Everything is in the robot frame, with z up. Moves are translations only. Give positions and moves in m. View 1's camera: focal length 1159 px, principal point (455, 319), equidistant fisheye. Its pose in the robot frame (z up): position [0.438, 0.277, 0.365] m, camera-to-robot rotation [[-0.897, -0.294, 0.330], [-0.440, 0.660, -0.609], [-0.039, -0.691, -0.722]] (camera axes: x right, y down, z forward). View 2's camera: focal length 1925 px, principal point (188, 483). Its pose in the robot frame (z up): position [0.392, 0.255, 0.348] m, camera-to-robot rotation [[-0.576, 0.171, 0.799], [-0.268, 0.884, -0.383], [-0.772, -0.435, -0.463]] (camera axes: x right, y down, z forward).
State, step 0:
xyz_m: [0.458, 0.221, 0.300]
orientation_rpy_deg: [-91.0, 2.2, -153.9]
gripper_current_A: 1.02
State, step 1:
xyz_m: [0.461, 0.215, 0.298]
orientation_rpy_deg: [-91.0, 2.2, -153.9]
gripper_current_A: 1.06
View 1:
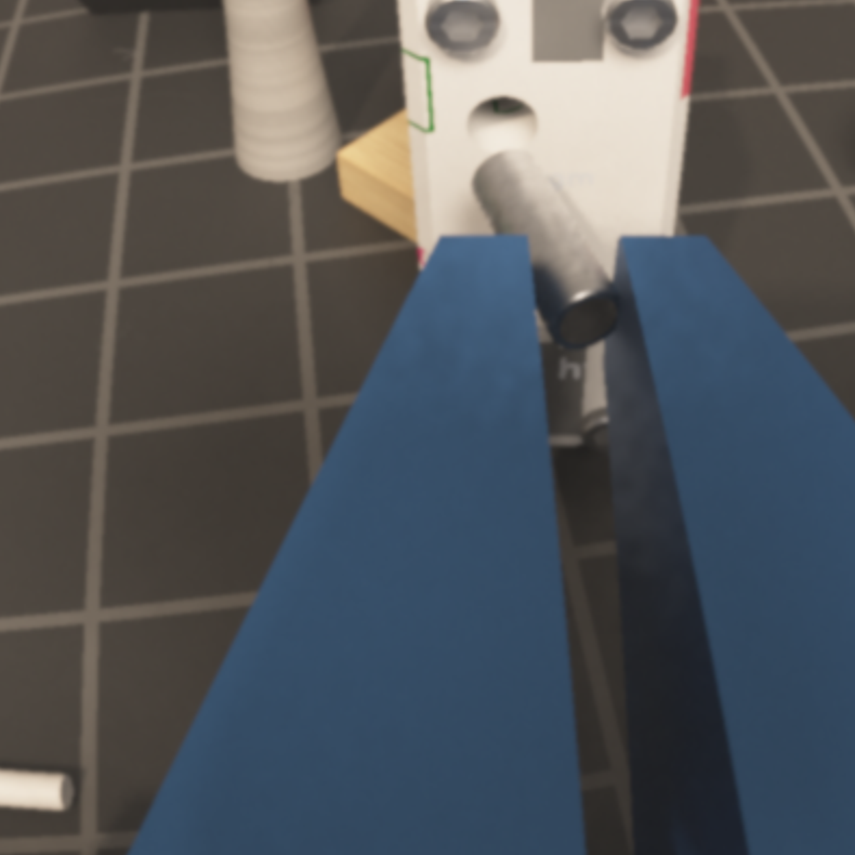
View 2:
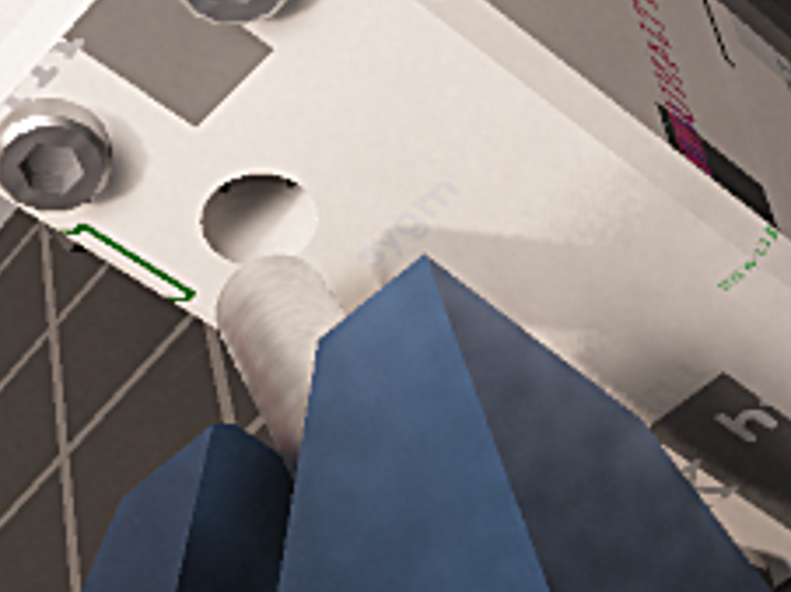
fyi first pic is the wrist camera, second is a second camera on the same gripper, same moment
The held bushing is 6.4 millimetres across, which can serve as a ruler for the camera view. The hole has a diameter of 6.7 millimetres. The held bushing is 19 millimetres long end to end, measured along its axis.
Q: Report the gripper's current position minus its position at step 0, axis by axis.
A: [0.003, -0.006, -0.002]
